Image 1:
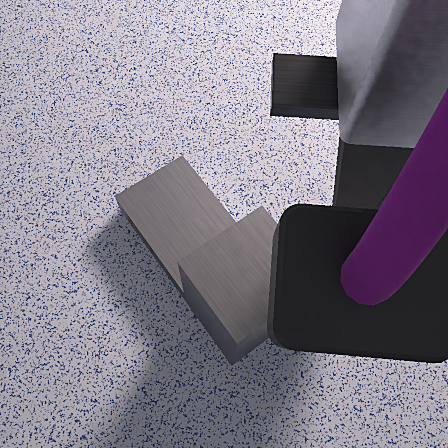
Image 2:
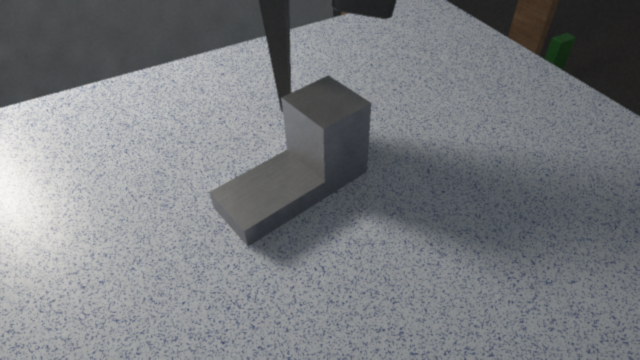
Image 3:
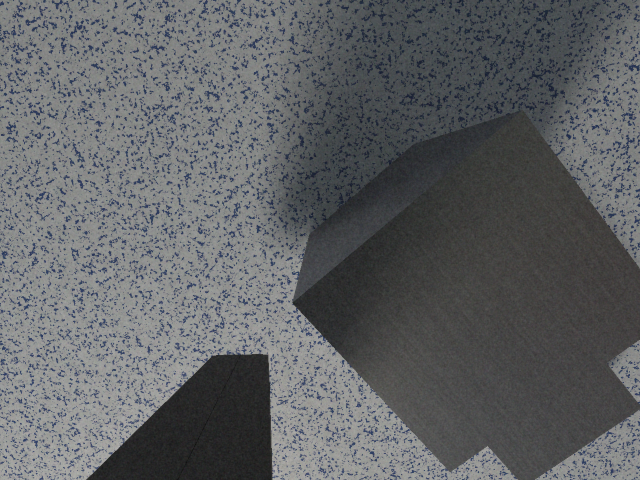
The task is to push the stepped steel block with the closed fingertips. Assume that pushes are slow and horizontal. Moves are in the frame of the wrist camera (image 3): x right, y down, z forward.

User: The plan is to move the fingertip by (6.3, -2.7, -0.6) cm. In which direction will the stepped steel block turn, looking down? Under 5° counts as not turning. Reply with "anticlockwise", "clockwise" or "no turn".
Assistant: clockwise
